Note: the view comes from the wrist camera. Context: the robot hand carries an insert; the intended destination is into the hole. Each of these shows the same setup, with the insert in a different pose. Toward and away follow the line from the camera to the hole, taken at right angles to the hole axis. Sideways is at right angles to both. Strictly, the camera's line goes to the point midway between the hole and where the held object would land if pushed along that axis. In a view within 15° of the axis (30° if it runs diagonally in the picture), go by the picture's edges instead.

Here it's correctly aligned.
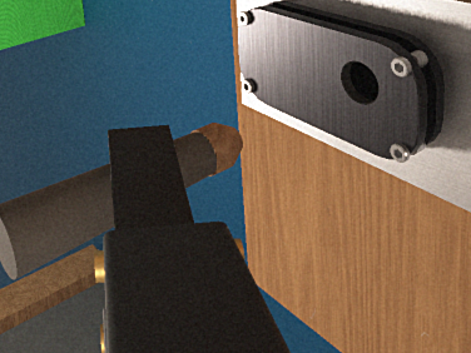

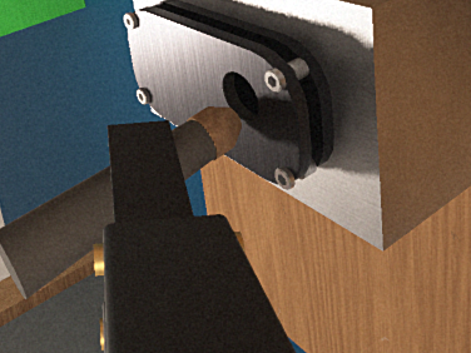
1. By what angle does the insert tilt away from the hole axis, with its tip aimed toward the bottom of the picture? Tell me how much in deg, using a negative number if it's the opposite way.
-6
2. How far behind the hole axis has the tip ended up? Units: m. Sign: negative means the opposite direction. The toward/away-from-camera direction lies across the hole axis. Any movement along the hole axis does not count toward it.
0.0040
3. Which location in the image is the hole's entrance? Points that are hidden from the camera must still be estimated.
[240, 96]
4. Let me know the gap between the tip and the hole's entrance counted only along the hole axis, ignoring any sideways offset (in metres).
0.0027 m

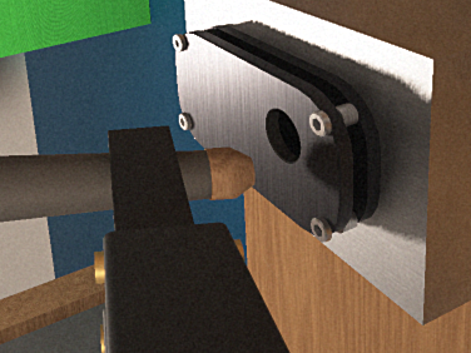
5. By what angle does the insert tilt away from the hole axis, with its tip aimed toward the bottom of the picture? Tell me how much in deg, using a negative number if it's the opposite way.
14
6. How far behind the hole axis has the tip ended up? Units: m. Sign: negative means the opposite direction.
0.0049
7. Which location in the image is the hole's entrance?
[282, 135]
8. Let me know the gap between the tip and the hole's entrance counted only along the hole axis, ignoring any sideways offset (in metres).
0.0094 m

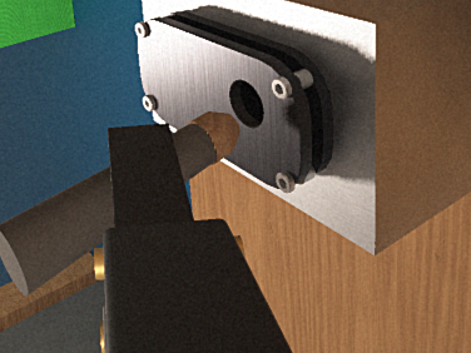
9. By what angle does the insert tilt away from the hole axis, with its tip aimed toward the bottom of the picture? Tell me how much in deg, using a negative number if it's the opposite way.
-7
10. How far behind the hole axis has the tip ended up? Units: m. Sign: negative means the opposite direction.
-0.0021
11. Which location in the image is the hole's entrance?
[246, 103]
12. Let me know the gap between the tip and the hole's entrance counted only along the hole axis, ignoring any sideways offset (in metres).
0.0092 m

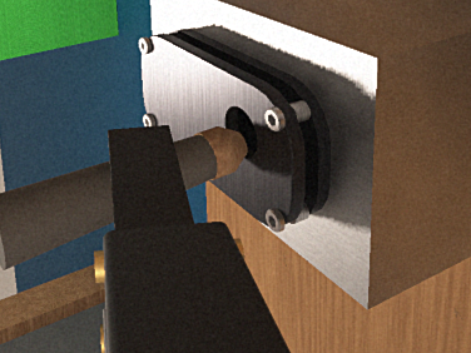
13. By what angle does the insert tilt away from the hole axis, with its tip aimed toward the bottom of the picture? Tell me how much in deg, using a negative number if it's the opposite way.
-2
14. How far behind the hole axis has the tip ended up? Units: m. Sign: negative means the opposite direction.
0.0021
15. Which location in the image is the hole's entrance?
[240, 132]
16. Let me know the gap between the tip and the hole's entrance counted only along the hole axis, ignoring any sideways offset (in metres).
0.0003 m

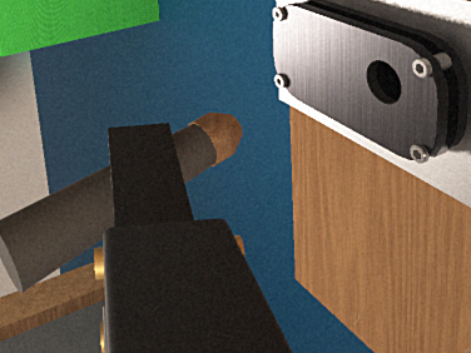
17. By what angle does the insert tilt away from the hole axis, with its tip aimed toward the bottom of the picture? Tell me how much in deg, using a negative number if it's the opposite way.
-10
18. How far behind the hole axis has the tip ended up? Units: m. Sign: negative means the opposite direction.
-0.0071
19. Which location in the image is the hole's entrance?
[383, 82]
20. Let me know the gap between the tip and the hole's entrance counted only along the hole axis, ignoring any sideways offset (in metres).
0.0603 m
